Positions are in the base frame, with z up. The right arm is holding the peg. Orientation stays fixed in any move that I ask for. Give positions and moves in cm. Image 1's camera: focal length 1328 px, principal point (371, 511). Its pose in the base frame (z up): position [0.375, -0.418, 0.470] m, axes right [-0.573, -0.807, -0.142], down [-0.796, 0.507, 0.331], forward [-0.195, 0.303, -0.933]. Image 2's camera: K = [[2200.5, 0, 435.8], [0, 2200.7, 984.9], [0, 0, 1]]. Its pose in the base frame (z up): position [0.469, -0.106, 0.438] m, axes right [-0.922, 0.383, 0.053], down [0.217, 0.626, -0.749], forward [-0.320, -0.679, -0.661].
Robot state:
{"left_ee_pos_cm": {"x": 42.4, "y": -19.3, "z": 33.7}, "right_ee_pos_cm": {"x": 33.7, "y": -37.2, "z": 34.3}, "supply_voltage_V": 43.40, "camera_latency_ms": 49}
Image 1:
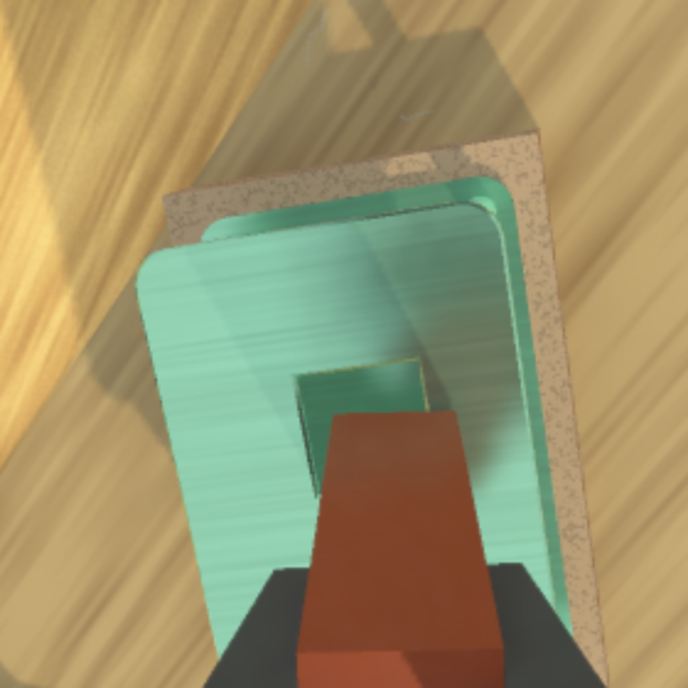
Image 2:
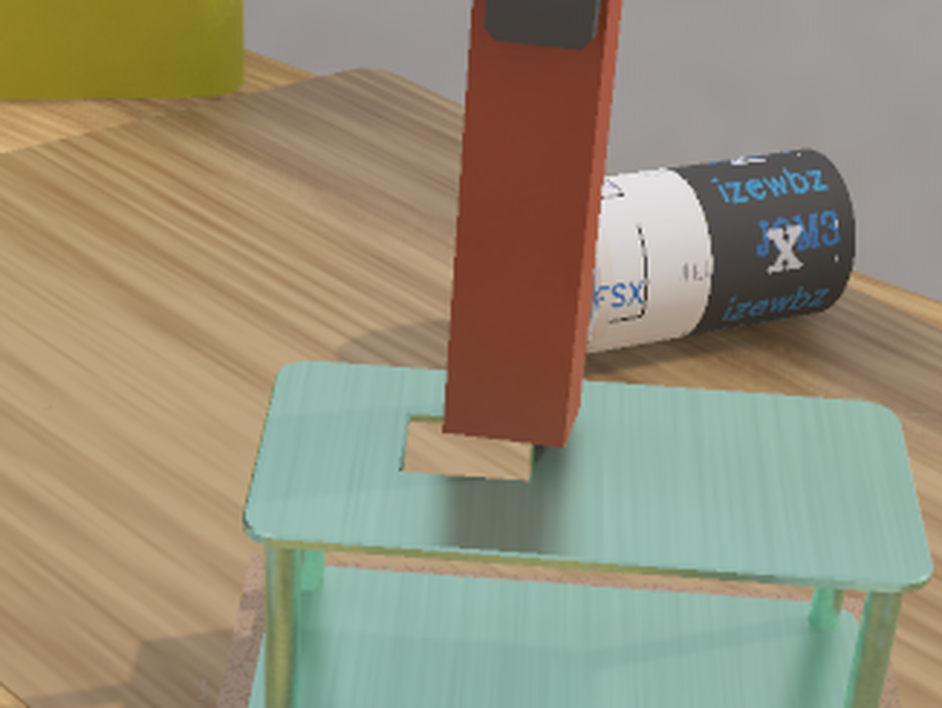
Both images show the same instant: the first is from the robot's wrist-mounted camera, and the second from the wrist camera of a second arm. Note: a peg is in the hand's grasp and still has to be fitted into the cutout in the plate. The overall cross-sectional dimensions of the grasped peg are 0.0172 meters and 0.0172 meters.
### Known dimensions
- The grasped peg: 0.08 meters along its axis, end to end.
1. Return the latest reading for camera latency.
49 ms

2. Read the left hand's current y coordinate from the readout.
-19.3

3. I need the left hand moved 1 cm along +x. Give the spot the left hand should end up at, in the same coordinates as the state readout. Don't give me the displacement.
{"x": 43.4, "y": -19.3, "z": 33.7}

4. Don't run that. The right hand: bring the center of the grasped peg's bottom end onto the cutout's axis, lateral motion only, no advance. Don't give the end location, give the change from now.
{"x": 0.7, "y": 0.1, "z": 0.0}
